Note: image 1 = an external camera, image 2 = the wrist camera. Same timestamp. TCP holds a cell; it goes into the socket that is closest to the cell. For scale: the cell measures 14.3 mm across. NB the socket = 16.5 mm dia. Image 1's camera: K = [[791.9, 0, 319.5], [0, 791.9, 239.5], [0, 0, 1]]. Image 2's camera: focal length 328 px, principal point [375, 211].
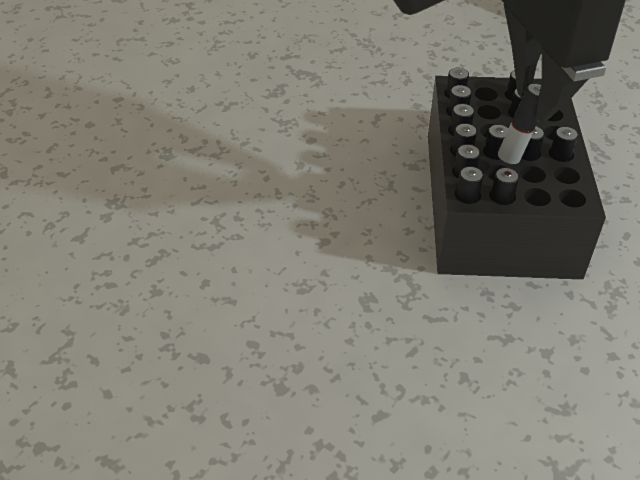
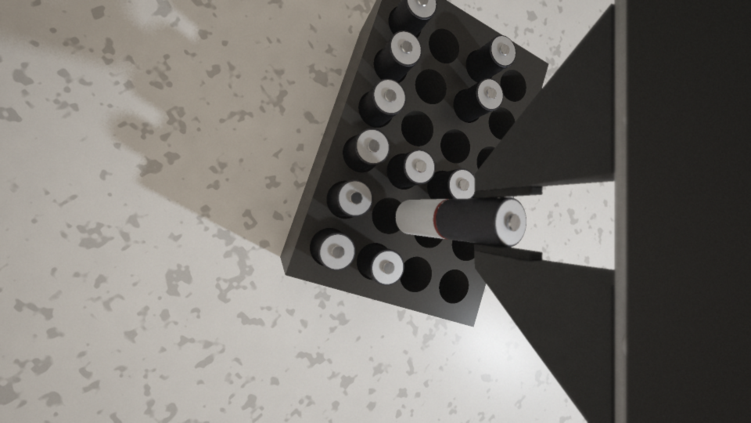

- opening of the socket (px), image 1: [498, 173]
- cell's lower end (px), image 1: [508, 157]
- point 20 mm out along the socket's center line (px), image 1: [504, 148]
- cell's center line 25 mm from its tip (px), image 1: [523, 124]
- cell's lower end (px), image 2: [409, 216]
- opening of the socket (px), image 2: [389, 215]
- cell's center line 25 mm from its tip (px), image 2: [450, 219]
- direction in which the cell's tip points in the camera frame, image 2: [-0.49, -0.02, 0.87]
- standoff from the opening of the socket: 12 mm
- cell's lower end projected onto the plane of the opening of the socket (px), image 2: [398, 216]
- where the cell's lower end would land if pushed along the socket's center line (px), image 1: [505, 172]
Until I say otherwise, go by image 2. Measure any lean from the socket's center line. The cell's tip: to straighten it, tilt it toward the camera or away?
Away, by 11°.
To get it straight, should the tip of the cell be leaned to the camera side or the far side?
Lean it 11° to the far side.
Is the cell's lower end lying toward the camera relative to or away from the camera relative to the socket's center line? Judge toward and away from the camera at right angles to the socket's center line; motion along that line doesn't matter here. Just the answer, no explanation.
away
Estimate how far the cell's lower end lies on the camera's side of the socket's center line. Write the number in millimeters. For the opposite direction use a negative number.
-4
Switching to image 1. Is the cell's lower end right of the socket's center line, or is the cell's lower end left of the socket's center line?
right
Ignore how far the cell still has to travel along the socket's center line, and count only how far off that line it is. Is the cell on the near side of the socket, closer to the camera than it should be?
No
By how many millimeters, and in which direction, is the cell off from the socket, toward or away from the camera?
2 mm away from the camera
